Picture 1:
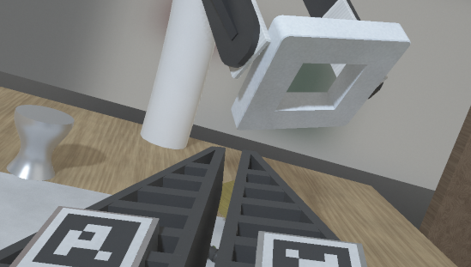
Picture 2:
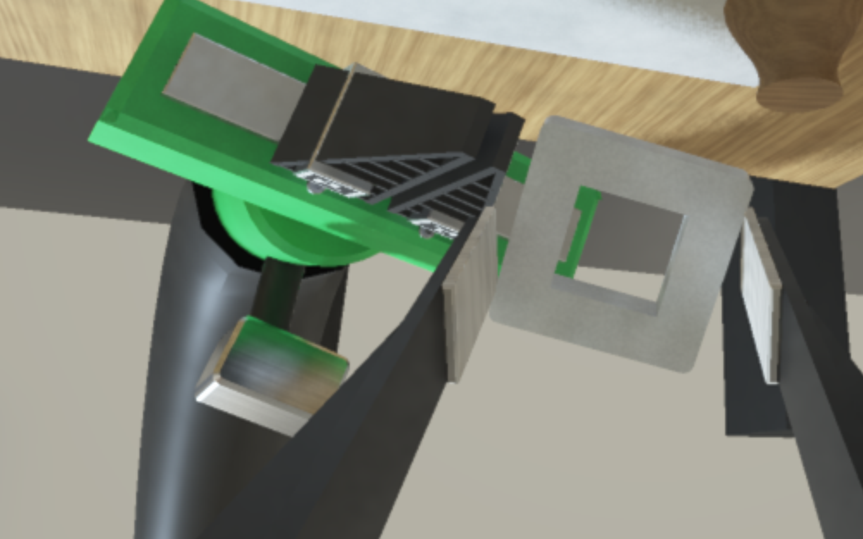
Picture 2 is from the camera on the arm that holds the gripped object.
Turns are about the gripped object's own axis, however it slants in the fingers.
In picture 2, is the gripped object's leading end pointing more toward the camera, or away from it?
away
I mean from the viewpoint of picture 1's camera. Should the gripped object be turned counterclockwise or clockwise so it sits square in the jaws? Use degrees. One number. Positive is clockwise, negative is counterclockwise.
17
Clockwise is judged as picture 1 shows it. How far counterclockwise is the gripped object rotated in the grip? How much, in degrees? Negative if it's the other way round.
17
